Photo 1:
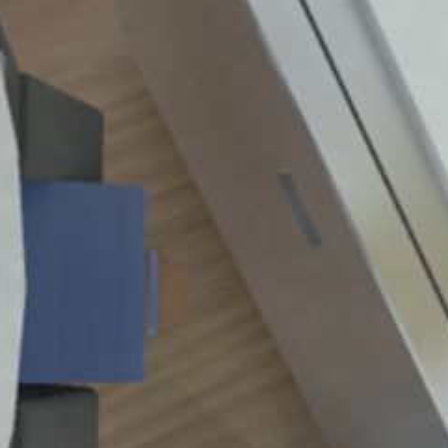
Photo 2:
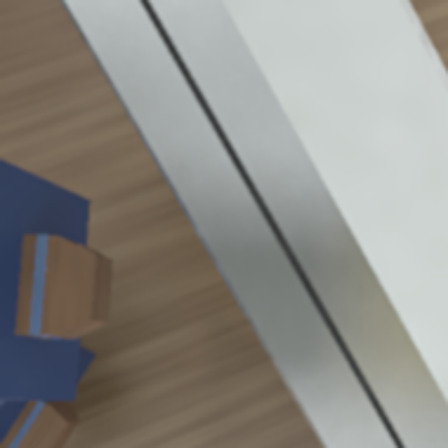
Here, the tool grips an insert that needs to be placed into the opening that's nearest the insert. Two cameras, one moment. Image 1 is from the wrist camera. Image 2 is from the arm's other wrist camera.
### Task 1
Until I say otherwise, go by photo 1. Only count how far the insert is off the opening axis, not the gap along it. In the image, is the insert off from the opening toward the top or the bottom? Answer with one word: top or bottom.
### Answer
bottom
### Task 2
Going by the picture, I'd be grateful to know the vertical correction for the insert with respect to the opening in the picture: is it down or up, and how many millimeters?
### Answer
Up, 2.9 mm
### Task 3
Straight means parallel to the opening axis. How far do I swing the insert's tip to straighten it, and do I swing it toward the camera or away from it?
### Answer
3°, toward the camera
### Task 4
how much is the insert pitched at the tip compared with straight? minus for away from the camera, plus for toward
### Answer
-3°
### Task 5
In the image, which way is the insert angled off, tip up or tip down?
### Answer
Tip down
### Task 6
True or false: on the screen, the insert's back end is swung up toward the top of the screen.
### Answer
True
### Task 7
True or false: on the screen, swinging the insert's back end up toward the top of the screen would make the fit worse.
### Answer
True
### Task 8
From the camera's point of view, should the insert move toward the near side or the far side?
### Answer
Toward the near side.
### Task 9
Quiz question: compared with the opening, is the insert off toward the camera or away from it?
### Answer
Away from it
